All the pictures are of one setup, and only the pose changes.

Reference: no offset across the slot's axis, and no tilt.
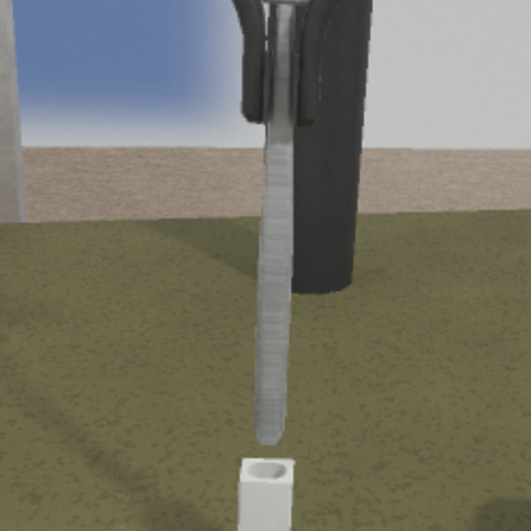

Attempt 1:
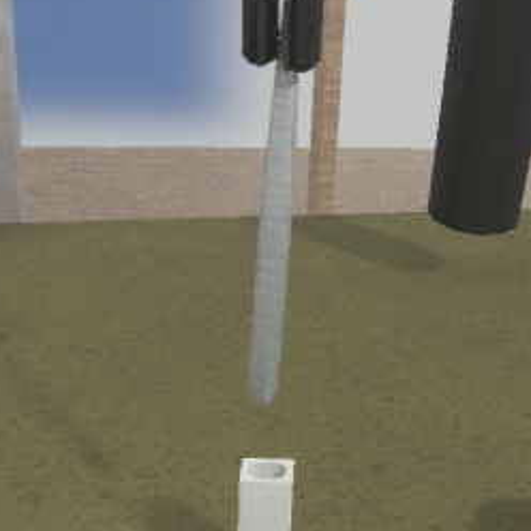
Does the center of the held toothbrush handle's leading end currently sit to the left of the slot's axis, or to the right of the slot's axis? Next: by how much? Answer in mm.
2.2 mm left
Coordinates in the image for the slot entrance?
[267, 470]
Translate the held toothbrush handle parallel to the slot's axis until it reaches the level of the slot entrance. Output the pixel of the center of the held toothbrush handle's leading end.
[258, 470]
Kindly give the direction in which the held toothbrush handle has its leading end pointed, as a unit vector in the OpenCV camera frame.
[-0.10, 0.97, 0.22]
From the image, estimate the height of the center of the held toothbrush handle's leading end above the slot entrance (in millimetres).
20.4

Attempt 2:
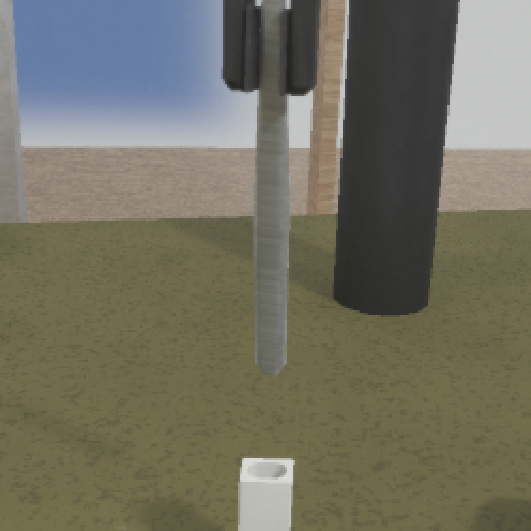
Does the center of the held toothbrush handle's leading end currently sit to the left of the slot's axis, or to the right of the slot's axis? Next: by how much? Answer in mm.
0.2 mm left
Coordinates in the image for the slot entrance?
[267, 470]
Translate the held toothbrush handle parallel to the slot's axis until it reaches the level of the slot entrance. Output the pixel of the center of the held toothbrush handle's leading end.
[267, 452]
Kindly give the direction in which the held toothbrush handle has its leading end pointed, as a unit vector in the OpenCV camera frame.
[-0.08, 0.77, 0.64]
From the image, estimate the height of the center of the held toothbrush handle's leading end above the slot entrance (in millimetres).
24.6

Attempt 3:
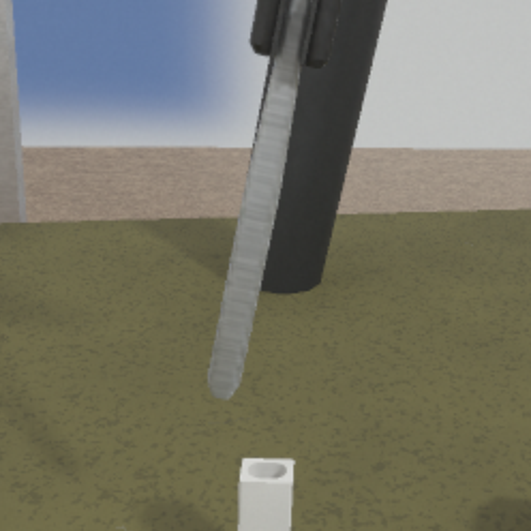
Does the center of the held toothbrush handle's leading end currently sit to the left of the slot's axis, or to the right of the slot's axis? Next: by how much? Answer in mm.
12.3 mm left
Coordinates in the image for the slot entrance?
[267, 470]
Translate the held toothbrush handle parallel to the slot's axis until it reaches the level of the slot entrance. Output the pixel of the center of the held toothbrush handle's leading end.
[219, 476]
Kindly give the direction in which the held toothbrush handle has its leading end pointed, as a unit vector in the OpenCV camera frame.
[-0.23, 0.93, 0.30]
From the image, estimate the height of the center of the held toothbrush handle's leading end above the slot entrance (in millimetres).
23.5

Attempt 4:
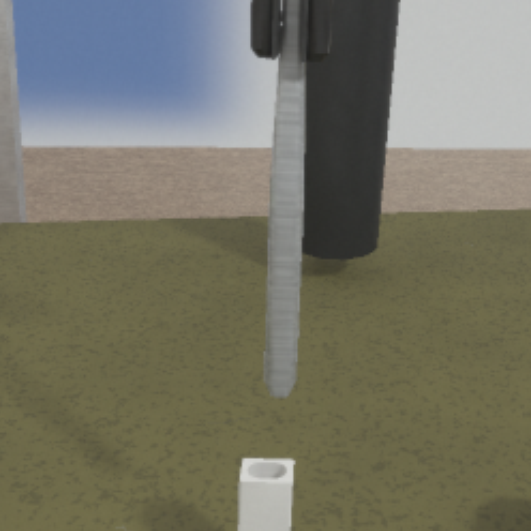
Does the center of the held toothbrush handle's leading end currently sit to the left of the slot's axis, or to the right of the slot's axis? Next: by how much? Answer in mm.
2.4 mm right
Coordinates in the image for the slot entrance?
[267, 470]
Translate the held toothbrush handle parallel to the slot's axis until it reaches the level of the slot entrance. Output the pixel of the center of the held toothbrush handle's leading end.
[276, 470]
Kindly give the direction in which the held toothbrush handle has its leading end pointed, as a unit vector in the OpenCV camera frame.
[-0.06, 0.95, 0.30]
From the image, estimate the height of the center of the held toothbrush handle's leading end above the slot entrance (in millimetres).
22.5
